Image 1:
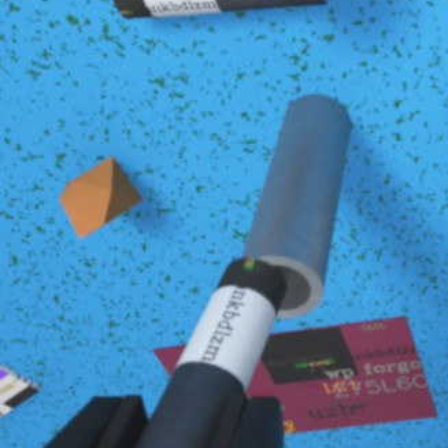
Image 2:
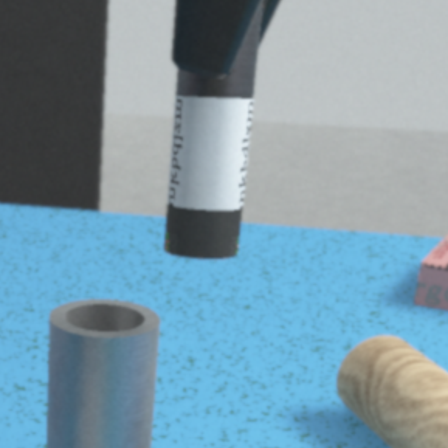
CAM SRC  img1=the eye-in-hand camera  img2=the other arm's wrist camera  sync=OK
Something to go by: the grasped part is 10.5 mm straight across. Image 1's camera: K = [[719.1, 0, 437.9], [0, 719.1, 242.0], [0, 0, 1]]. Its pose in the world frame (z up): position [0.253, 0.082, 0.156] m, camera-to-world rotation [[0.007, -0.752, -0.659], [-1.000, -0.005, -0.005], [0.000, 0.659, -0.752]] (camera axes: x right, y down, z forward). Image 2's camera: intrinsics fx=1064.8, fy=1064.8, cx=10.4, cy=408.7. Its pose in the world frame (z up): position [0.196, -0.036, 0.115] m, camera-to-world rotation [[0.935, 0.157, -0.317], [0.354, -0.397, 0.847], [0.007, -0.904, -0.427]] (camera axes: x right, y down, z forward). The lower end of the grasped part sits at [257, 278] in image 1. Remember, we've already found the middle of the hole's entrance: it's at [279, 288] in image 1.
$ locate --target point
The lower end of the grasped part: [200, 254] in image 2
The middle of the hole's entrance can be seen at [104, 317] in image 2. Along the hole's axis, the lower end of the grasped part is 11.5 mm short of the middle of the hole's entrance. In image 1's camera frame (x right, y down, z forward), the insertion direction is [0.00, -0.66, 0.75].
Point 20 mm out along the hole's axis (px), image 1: [259, 371]
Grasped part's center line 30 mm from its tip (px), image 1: [186, 435]
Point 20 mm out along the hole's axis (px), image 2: [110, 186]
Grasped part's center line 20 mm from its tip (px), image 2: [213, 108]
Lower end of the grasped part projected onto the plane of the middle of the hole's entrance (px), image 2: [193, 329]
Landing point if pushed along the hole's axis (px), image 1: [269, 233]

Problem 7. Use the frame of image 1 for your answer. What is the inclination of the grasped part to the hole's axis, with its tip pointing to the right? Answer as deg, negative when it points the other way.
7

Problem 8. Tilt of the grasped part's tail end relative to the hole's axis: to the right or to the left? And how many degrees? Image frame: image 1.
Left, 7 degrees

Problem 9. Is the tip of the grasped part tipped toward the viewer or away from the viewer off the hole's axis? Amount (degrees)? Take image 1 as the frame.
Toward, 4 degrees

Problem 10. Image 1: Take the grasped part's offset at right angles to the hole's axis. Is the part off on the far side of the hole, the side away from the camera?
No

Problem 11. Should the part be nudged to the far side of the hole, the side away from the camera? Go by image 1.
Yes

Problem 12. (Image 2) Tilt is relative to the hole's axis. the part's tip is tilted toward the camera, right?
yes

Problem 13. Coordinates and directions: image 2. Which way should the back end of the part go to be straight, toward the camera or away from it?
Toward the camera, by 8°.

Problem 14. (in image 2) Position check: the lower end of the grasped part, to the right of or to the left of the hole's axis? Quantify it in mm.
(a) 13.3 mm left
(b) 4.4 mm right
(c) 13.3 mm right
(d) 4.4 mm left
c
